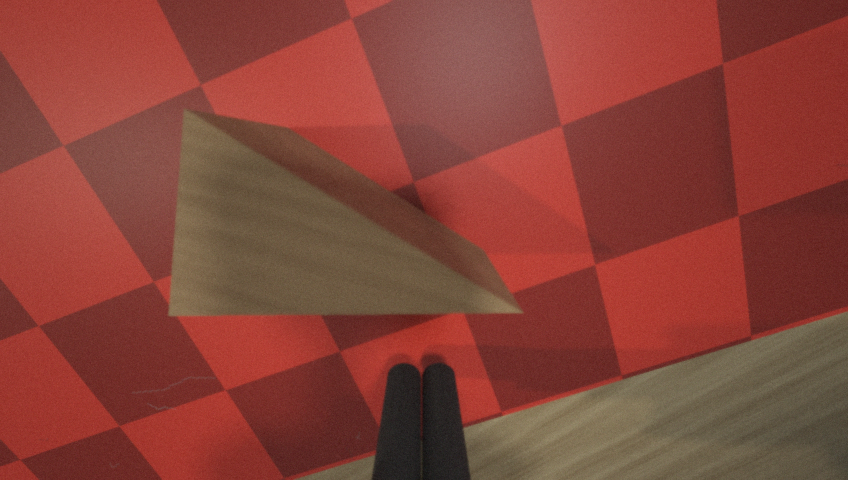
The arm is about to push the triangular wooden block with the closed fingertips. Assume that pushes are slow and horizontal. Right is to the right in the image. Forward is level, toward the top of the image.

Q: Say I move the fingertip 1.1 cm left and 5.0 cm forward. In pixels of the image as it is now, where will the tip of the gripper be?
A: (379, 219)

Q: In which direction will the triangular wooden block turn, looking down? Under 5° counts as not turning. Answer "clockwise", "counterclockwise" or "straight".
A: counterclockwise

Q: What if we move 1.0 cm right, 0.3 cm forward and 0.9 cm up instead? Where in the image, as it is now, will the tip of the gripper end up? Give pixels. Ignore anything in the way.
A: (456, 394)
